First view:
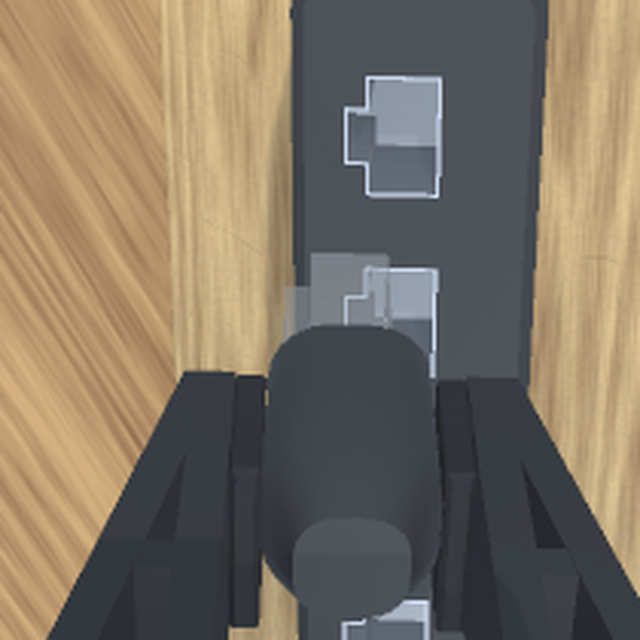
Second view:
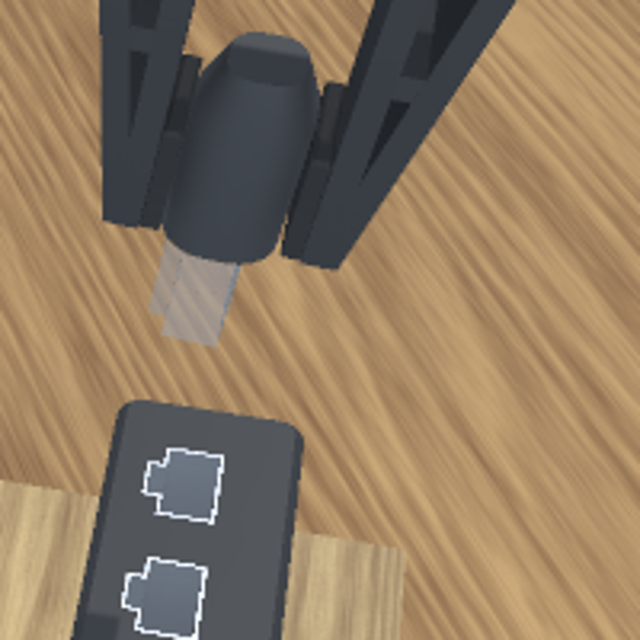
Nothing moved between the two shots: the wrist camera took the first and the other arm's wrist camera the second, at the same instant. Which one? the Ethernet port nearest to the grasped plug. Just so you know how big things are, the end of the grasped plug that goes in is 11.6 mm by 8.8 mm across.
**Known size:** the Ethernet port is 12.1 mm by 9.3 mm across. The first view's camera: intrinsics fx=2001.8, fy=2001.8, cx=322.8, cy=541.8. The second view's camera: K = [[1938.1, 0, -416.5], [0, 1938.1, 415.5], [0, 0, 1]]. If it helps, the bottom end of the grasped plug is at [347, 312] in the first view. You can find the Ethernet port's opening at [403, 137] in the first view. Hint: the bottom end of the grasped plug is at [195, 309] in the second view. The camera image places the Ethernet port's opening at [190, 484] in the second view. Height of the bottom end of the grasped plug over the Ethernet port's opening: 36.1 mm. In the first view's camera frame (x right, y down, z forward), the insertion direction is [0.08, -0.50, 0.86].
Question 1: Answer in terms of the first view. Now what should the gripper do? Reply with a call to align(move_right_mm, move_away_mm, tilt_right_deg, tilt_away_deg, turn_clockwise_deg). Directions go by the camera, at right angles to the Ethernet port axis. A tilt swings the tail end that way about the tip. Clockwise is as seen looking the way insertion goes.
align(2.6, -4.2, -5, -3, -2)
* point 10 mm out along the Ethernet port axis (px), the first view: [398, 170]
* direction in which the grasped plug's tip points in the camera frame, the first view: [0.00, -0.55, 0.83]
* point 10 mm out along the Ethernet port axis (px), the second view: [199, 435]
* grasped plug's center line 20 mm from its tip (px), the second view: [229, 193]
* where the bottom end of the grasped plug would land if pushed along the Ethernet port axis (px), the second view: [163, 500]
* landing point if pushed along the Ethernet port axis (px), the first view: [372, 172]
